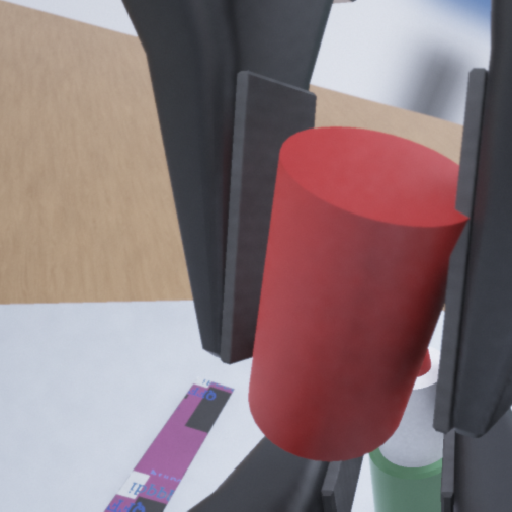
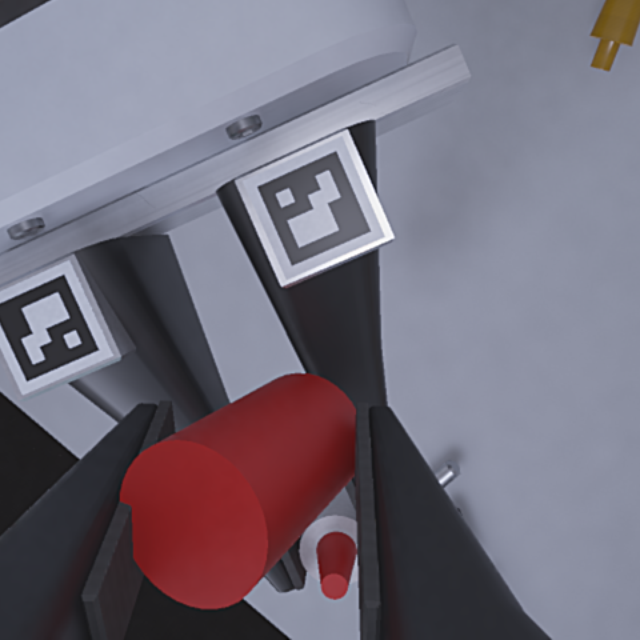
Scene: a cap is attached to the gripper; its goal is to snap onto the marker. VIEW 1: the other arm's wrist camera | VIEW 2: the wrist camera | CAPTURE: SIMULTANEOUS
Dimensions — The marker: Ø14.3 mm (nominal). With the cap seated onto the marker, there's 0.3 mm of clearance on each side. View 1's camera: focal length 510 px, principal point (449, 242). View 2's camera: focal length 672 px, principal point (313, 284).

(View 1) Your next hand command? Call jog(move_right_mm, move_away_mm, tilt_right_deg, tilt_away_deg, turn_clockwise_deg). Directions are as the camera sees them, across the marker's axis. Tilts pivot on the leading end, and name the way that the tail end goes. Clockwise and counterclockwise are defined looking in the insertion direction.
jog(11.9, 23.5, -16, 11, 0)
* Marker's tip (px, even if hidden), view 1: (408, 311)
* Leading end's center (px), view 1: (329, 393)
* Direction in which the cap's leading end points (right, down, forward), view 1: [-0.29, 0.82, 0.50]
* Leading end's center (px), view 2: (305, 433)
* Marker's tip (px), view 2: (334, 586)
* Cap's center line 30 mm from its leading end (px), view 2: (191, 523)
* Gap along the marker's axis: 4.0 mm
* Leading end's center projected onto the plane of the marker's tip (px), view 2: (307, 425)
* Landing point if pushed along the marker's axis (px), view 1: (333, 419)
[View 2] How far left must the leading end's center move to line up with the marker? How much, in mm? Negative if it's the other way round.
-7.1
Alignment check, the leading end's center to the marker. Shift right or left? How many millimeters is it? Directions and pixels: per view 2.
Right, 7.1 mm
